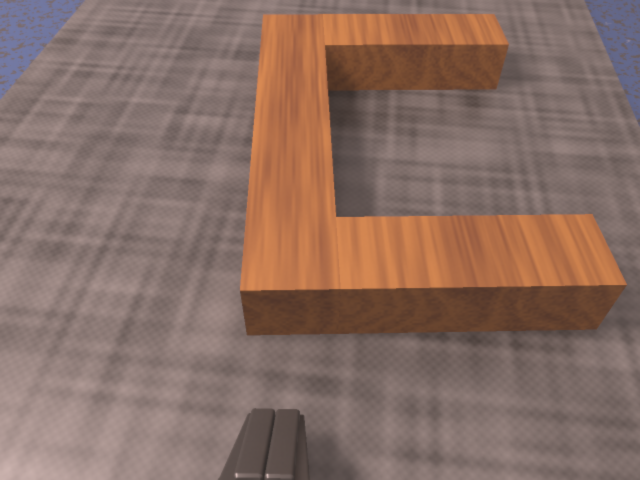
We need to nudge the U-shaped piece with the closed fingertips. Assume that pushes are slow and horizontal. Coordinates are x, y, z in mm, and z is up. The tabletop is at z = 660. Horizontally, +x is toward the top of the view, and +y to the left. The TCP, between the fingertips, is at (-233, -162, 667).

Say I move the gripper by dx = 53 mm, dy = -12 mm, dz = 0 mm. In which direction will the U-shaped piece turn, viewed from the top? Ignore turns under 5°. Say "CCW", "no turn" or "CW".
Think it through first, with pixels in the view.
The push goes from (275, 439) to (325, 267).
In the view, it goes mostly up.
The center of mass is at (363, 140). Projected to the push's height, it's at (362, 149).
The push's line passes through the center of mass.
Pushing up, through the center of mass, slides it with almost no turn.
Answer: no turn
